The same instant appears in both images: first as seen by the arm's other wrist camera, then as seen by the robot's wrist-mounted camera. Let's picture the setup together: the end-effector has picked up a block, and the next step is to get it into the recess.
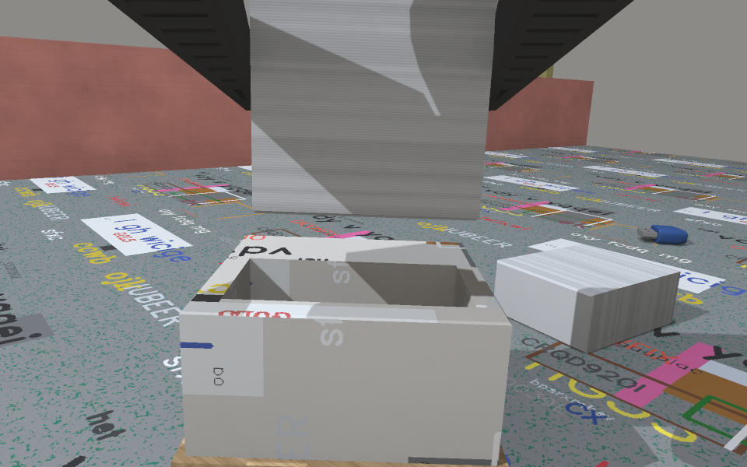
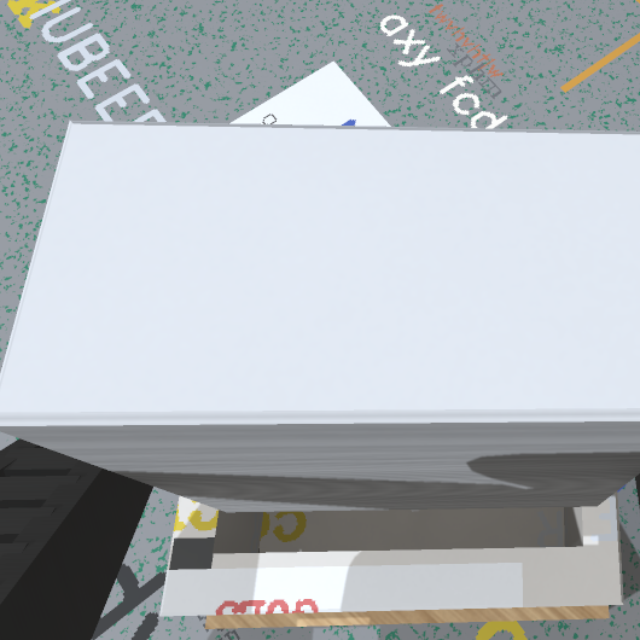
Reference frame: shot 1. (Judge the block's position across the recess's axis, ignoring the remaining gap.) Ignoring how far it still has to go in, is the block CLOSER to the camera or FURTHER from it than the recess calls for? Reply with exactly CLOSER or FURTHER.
FURTHER
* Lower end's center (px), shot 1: [366, 206]
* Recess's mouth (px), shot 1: [351, 280]
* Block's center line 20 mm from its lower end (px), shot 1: [369, 118]
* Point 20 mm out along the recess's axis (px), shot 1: [353, 197]
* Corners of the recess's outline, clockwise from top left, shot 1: [249, 258], [456, 265], [476, 307], [220, 298]
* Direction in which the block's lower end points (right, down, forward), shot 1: [-0.04, 0.97, 0.23]
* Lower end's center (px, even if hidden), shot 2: [419, 419]
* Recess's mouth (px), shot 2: [406, 446]
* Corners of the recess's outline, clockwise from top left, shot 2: [241, 353], [575, 353], [583, 546], [212, 553]
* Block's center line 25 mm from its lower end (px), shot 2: [406, 376]
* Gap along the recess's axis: 17.8 mm
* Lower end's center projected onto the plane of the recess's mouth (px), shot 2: [426, 441]
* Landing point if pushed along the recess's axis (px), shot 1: [363, 279]

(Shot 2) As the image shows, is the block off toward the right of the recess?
Yes
